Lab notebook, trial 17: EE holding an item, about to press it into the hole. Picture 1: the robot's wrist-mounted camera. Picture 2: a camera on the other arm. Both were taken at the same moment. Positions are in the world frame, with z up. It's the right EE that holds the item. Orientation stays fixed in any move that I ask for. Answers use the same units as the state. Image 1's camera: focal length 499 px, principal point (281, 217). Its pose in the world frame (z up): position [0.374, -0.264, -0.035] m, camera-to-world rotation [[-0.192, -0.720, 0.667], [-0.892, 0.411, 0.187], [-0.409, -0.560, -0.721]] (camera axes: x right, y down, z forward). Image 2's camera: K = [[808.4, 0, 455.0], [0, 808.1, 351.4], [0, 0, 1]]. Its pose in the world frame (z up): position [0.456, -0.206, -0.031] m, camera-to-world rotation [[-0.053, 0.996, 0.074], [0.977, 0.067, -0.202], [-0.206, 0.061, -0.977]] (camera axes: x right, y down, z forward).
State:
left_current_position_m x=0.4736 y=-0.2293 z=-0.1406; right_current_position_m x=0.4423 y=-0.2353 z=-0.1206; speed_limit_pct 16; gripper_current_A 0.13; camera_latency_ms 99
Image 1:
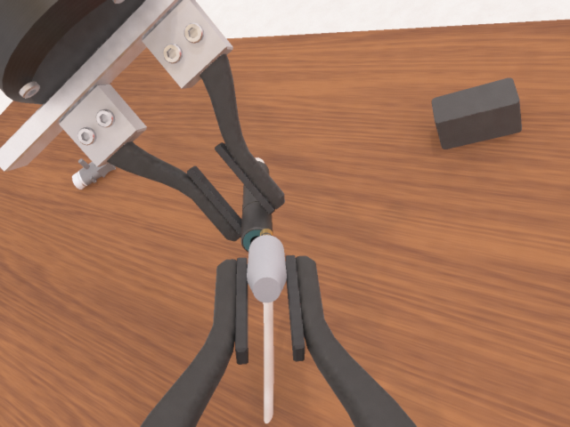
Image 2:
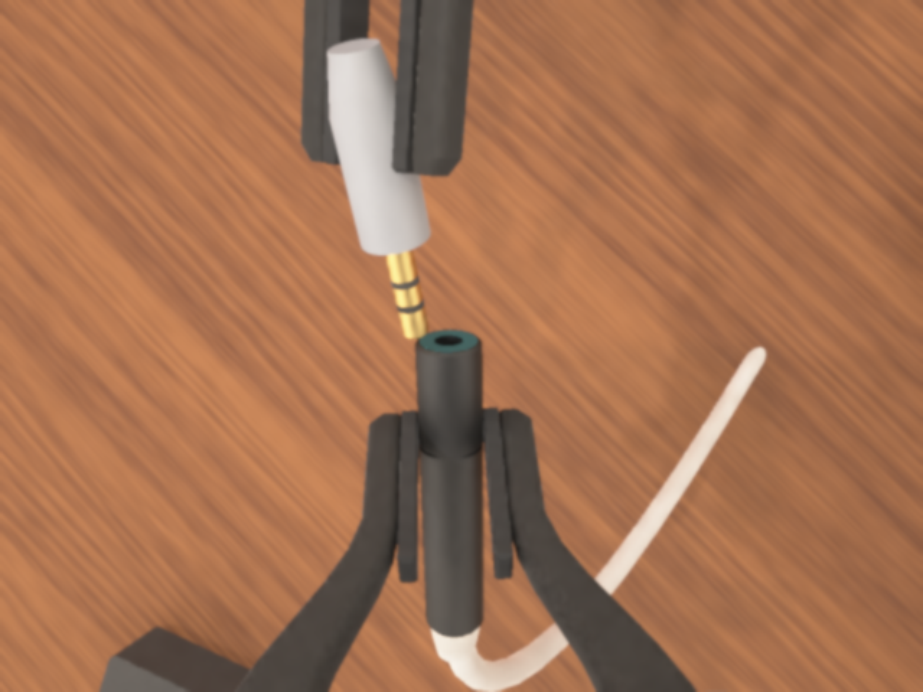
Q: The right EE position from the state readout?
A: x=0.4423 y=-0.2353 z=-0.1206
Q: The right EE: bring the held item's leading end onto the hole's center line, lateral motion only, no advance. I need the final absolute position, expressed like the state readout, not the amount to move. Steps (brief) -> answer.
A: Now at x=0.4423 y=-0.2353 z=-0.1206
Move by x=-0.0006 y=0.0038 z=-0.0017
x: 0.4423 - 0.0006 = 0.4417
y: -0.2353 + 0.0038 = -0.2315
z: -0.1206 - 0.0017 = -0.1223
=> x=0.4417 y=-0.2315 z=-0.1223
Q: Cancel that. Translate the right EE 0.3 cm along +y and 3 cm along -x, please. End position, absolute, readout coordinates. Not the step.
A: x=0.4123 y=-0.2323 z=-0.1206
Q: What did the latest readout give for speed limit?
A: 16%
